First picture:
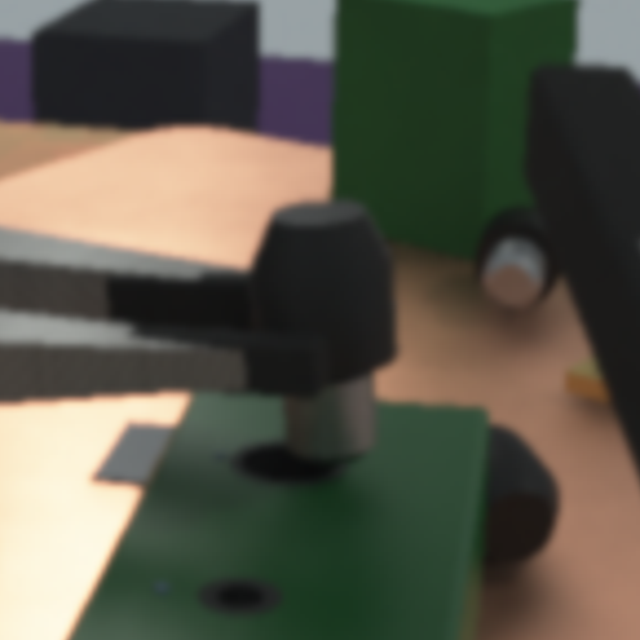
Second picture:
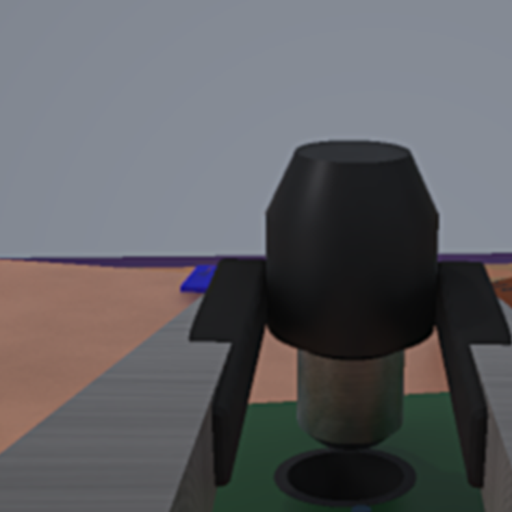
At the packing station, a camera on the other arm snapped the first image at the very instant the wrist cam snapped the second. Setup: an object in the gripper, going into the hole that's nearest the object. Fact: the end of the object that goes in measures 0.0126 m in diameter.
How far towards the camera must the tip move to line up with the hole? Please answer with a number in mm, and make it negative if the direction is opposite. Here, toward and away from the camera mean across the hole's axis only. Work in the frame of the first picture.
-2.4

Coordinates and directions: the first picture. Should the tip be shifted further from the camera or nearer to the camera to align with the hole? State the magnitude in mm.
further, 2.4 mm

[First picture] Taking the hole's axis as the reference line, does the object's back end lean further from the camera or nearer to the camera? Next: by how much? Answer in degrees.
further, 1 degree

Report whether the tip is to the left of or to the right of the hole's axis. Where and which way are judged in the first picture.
right

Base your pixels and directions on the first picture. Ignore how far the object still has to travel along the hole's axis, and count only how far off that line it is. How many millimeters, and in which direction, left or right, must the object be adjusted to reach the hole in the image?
6.0 mm, left

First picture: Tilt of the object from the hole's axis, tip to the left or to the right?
right

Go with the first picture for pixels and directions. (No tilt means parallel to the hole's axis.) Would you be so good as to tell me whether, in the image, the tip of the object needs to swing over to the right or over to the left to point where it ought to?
It needs to swing 5° over to the left.
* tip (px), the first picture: [332, 453]
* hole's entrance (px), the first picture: [288, 462]
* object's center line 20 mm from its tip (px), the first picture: [324, 314]
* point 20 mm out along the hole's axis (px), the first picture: [291, 325]
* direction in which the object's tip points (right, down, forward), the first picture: [0.07, 0.97, 0.24]
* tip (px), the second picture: [350, 432]
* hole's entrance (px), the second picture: [345, 475]
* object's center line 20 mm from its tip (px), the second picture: [351, 274]
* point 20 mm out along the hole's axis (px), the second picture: [346, 306]
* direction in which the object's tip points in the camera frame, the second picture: [-0.02, 0.94, 0.35]
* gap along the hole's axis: 2.5 mm
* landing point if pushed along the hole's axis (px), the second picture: [350, 452]
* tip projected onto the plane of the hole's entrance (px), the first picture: [332, 470]

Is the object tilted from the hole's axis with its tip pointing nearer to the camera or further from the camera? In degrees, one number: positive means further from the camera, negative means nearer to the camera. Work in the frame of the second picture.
5
